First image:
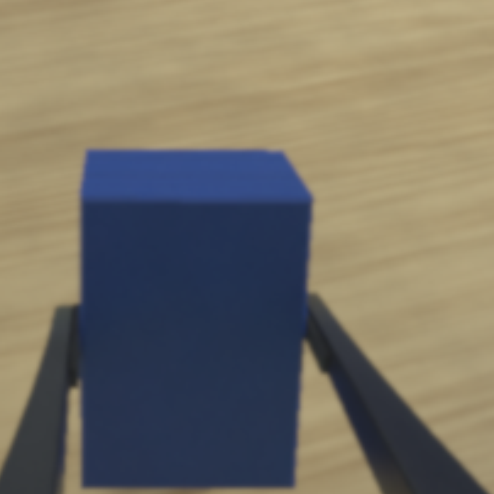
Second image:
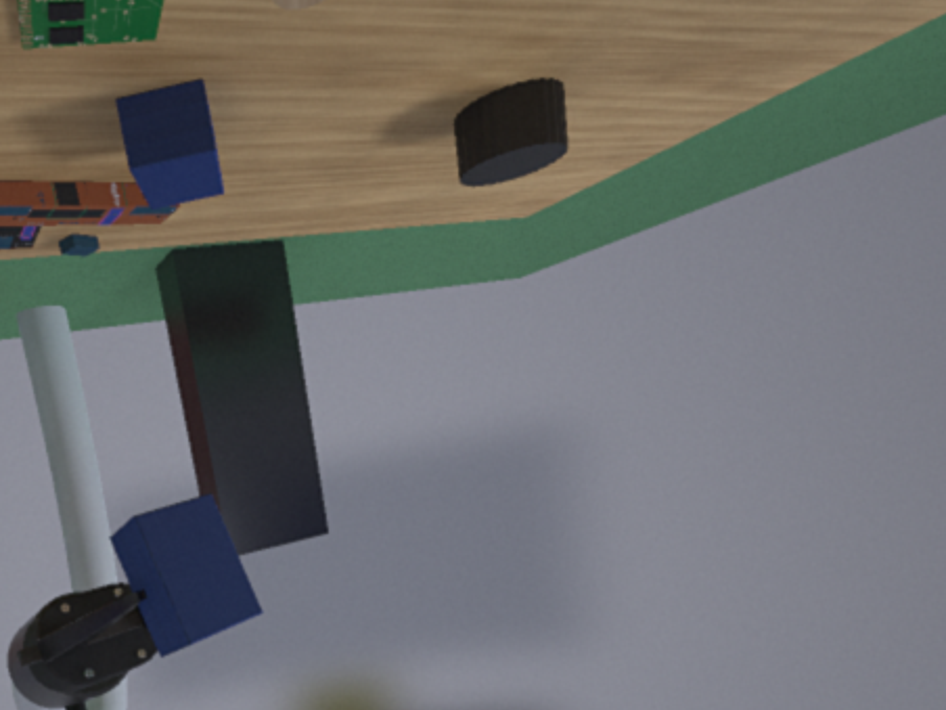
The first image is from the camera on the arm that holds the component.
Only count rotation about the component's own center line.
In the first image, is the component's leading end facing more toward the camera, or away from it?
away
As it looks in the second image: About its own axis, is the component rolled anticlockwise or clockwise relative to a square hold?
anticlockwise
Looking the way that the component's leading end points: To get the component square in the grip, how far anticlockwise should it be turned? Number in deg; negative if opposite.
3
